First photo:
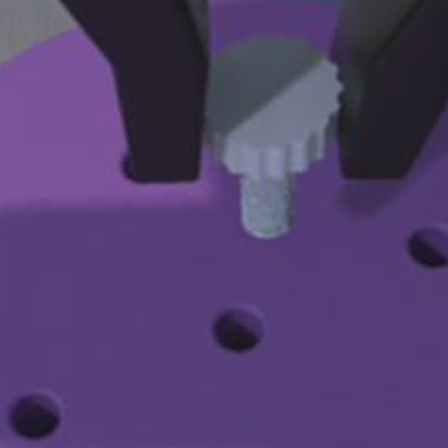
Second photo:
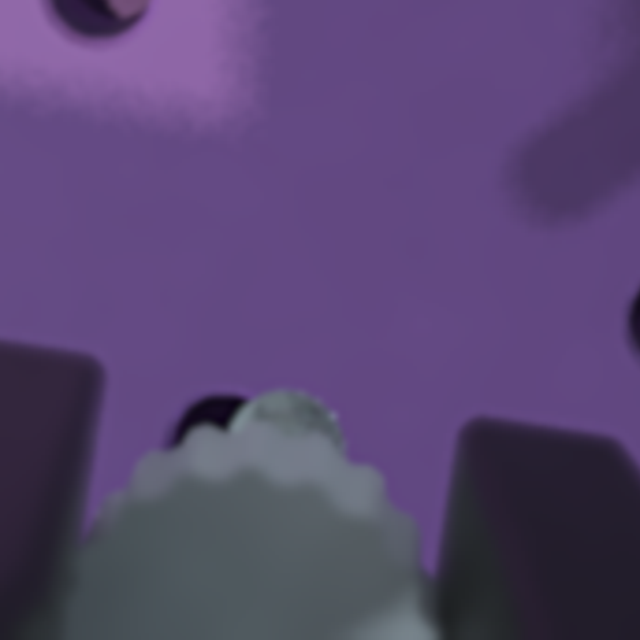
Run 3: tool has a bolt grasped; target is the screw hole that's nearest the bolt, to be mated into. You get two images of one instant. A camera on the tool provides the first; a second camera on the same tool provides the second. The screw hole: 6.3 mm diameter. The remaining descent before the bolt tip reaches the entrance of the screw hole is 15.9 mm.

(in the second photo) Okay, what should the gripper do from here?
Swing the bolt's rear end 5° right, pivoting on its tip. Move the bolt 3 mm left and 6 mm away from the camera. Then guide it straight in.

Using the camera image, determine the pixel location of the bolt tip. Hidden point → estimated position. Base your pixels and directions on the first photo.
[267, 217]

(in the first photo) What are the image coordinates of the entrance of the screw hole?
[238, 327]

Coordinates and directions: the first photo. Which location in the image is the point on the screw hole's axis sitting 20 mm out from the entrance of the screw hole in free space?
[250, 244]

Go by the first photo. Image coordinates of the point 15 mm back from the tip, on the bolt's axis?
[267, 140]

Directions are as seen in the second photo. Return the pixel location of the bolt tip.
[286, 447]

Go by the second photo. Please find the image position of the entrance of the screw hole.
[224, 449]

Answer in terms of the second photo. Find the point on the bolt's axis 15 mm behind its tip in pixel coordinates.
[261, 571]

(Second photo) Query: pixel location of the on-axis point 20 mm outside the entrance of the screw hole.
[214, 599]

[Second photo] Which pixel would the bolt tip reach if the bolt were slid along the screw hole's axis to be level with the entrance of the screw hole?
[283, 352]

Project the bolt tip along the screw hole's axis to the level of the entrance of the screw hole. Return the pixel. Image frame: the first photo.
[256, 285]
